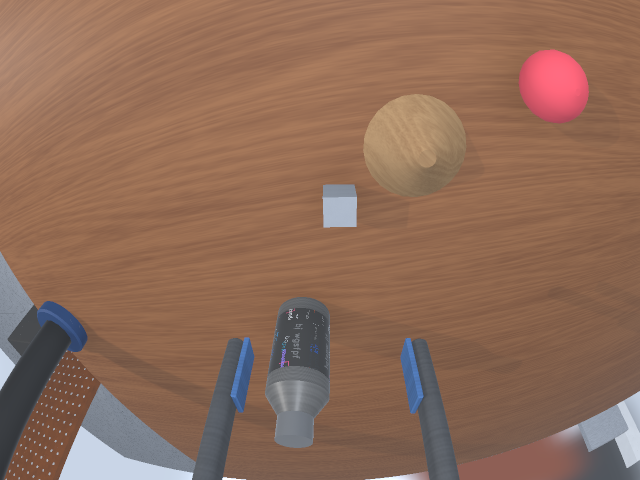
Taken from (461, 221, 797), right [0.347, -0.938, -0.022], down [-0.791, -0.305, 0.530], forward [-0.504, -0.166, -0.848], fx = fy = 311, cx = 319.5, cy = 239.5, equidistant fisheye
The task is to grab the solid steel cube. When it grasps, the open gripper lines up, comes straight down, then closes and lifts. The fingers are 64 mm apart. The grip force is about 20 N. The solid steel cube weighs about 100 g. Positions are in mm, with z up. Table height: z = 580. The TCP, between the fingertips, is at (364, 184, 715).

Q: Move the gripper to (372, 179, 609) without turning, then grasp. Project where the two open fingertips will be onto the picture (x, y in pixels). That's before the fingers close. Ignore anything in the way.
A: (292, 216) and (385, 216)

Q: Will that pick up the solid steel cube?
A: No.
